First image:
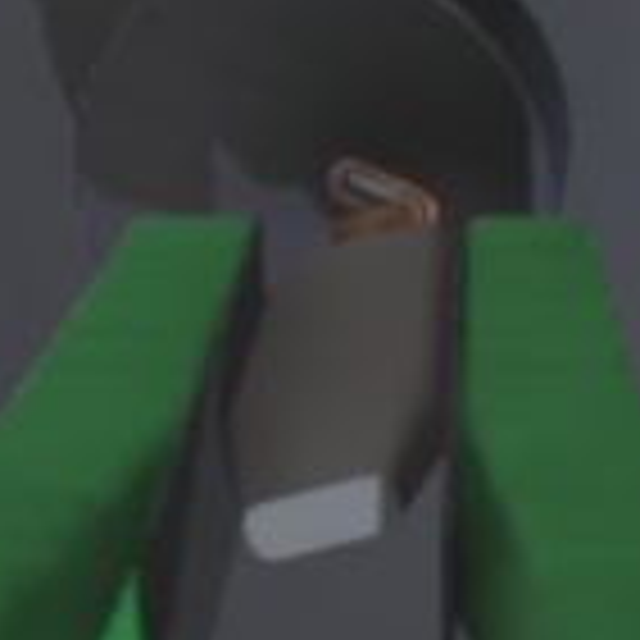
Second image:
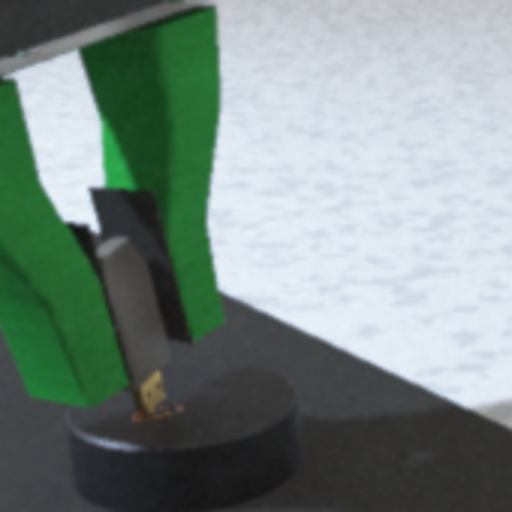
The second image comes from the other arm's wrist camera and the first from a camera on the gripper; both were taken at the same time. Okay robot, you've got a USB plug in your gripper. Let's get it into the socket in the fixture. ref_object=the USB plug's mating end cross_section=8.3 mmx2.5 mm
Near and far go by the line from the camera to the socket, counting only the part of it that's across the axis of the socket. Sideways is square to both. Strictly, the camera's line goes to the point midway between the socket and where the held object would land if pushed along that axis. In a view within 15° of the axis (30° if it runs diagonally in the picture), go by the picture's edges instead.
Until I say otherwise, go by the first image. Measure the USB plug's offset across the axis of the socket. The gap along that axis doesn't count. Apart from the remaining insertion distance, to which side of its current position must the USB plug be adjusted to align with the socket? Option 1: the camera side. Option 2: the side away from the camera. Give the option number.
1

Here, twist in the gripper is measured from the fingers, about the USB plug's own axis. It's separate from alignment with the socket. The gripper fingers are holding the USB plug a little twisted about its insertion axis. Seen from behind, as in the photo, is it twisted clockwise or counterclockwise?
Counterclockwise

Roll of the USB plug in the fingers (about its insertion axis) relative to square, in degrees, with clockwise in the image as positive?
-16.9°

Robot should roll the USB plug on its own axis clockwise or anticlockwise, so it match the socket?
clockwise

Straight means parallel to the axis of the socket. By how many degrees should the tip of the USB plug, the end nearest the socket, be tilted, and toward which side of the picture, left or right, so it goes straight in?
10.1° to the right
